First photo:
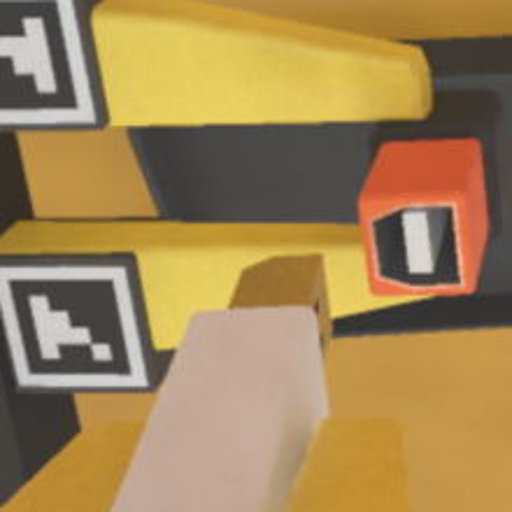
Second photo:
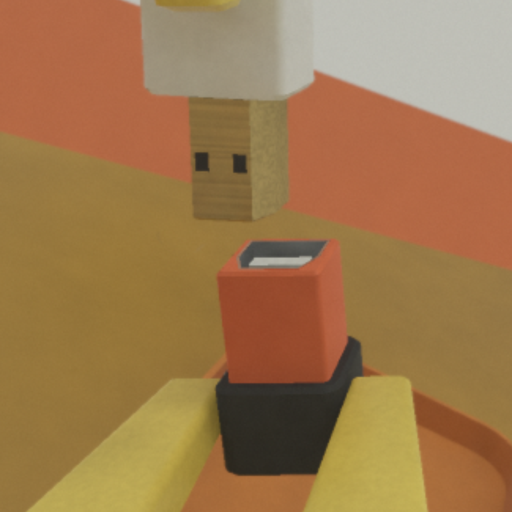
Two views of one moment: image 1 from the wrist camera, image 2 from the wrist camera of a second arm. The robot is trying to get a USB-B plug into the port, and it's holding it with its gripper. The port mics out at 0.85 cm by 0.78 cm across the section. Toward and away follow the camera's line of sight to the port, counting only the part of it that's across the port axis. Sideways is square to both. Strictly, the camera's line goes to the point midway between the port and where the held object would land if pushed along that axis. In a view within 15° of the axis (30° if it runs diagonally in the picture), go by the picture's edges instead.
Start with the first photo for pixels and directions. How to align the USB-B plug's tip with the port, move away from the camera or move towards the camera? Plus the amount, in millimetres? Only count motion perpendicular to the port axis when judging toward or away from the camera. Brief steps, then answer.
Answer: The first photo: leading end at (287, 292), port at (416, 246)
The second photo: leading end at (236, 210), port at (280, 254)
Let g be the gap along the axis, d the offset away from the first photo's camera, and s the offset to the right in the first photo
s ≈ -9.5 mm
In the first photo it looks 7.2 mm out along the axis: 0.48 g + 0.87 d + 0.06 s = 7.2
In the second photo it looks 4.7 mm out along the axis: 0.93 g - 0.25 d + 0.26 s = 4.7
Solving: g = 8.8 mm, d = 4.1 mm
=> towards, 4.1 mm
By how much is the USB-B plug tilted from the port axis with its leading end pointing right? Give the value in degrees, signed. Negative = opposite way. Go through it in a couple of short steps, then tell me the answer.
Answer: Leading end at (287, 292)
20 mm back along its center line: (244, 431)
If it were straight, that would be at (227, 419)
The difference has a component of 20.2 px right
At about 13.08 px/mm, that's 20.2 / 13.08 = 1.5 mm
Its tail end leans asin(1.5 / 20) = 4° that way, so its leading end points left
=> -4
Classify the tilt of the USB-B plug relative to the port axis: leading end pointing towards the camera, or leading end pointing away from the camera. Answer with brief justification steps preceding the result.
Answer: If it were straight, the USB-B plug would be seen about 32° from end-on
It's seen about 34° from end-on
Its tail end leans 34 - 32 = 2° away from the camera, so its leading end points towards the camera
=> towards
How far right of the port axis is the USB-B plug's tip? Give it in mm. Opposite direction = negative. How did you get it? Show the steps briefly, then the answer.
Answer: Leading end at (287, 292), port at (416, 246)
Gap along the axis ≈ 8.8 mm
Pushed straight in, it lands at (308, 247)
Its miss has a component of 99.9 px left
Scale that way ≈ 10.5 px/mm
Offset = 99.9 / 10.5 = 9.5 mm
=> -9.5
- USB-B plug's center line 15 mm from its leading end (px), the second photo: (232, 58)
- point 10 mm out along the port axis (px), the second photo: (271, 167)
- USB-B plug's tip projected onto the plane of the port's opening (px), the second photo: (246, 293)
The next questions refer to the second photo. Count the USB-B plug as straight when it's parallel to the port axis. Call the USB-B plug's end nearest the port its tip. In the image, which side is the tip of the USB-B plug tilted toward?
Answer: Left
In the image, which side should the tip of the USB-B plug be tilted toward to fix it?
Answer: Right
